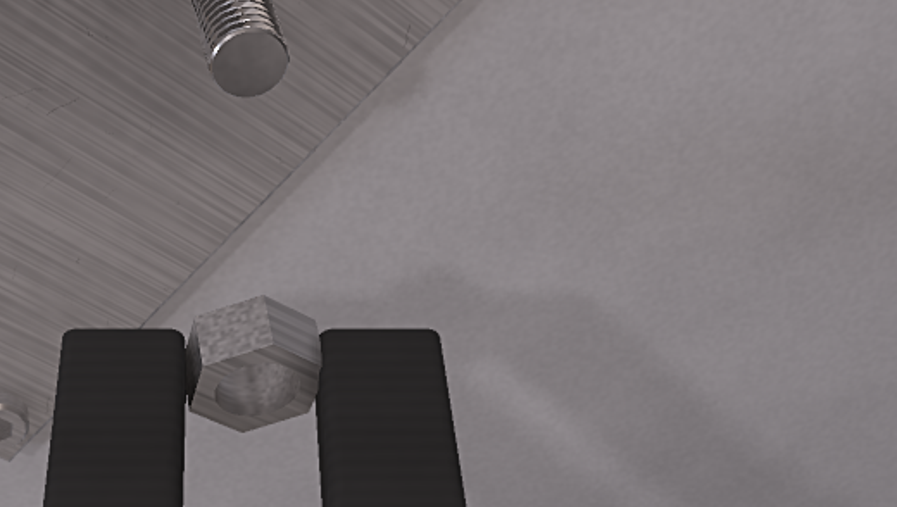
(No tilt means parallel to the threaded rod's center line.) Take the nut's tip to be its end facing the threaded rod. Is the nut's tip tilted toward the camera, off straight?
Yes.
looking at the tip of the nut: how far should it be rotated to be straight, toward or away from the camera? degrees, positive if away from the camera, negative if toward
+8.1°
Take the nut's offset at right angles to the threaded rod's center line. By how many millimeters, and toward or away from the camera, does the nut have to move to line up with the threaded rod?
20 mm toward the camera.
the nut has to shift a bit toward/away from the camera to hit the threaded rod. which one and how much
toward, 20 mm
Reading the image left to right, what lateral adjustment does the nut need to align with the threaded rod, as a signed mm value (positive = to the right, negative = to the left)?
+5 mm
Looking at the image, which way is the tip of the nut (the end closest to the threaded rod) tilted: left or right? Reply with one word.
right
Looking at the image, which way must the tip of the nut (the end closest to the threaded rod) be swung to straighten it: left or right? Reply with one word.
left
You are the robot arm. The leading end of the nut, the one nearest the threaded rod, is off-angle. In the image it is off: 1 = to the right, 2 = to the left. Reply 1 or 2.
1
